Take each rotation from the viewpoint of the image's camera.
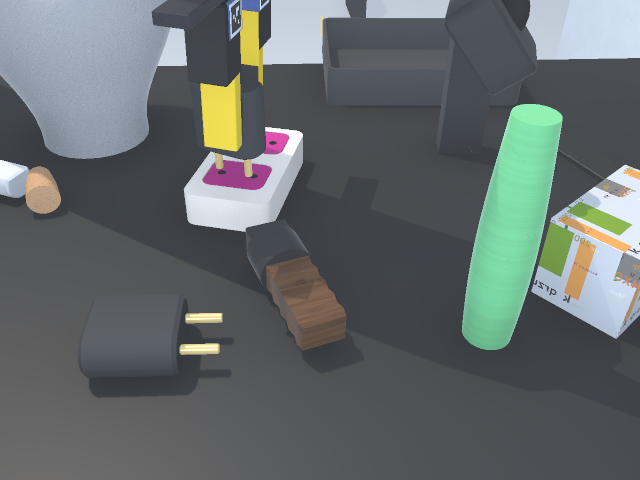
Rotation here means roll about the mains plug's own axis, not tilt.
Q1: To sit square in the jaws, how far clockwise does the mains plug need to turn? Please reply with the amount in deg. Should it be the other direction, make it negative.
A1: -11
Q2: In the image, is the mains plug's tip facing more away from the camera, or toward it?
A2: Away
